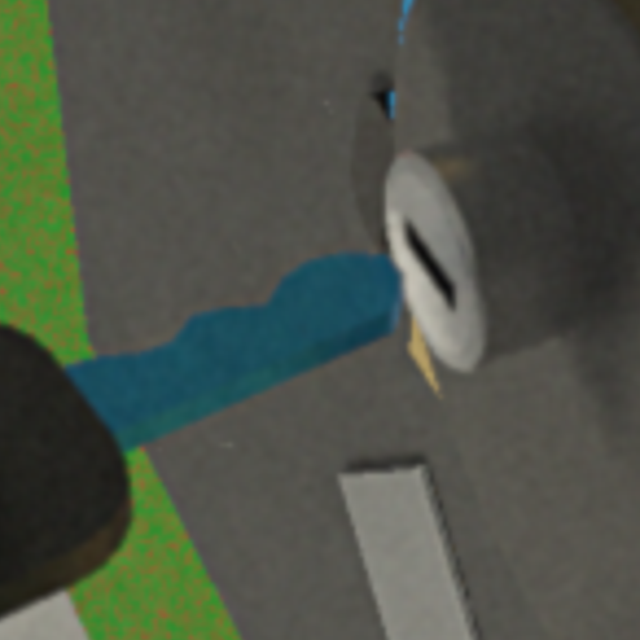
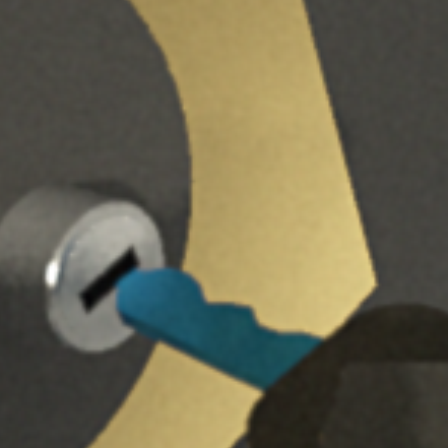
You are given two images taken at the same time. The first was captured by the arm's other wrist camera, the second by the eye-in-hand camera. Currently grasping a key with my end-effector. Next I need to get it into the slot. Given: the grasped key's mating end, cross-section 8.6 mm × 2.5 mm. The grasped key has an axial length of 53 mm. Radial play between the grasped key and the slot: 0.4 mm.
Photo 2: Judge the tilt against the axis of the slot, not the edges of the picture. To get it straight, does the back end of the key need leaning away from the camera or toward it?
Away from the camera
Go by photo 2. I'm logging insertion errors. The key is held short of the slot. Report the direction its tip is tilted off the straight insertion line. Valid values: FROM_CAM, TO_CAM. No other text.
FROM_CAM
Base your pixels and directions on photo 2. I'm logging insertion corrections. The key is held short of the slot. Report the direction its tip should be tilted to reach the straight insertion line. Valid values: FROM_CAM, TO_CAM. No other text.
TO_CAM
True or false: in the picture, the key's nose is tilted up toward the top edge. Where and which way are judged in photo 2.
True
